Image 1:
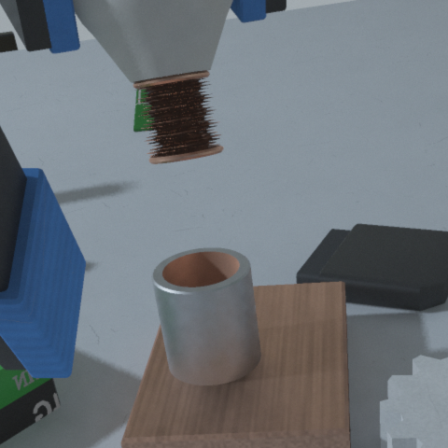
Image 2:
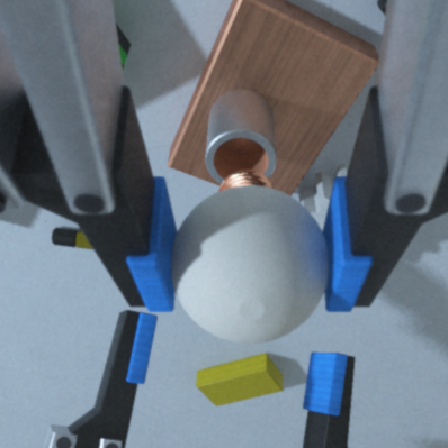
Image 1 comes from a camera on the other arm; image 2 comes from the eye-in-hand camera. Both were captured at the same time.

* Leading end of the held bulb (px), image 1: (186, 157)
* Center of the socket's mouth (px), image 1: (200, 268)
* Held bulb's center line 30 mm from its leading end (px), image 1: (157, 10)
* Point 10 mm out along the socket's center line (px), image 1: (194, 228)
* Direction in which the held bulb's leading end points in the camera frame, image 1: [0.15, 0.94, 0.31]
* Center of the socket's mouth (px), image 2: (240, 161)
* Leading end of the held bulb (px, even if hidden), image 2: (247, 196)
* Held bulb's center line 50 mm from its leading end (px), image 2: (251, 294)
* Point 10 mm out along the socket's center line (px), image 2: (240, 181)
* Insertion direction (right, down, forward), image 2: [0.00, -0.76, 0.65]
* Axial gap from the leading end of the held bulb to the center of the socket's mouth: 24.2 mm
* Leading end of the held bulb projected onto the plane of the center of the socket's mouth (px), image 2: (247, 147)
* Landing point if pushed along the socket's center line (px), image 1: (202, 257)

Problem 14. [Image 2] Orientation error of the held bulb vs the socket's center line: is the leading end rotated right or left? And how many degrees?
Left, 1 degree

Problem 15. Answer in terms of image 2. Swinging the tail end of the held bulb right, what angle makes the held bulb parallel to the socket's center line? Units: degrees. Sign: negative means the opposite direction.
-1

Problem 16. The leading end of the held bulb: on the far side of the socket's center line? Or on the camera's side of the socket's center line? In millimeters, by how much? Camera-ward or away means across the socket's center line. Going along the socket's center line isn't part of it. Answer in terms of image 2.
Camera's side, 5.4 mm

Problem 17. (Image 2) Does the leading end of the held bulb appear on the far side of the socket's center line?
No

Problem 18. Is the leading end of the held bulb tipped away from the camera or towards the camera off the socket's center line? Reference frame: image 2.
Away

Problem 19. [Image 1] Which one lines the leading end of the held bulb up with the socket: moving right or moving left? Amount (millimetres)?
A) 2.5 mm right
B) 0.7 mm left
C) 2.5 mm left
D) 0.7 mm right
B

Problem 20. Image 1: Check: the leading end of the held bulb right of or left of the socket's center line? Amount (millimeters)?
Right, 0.7 mm
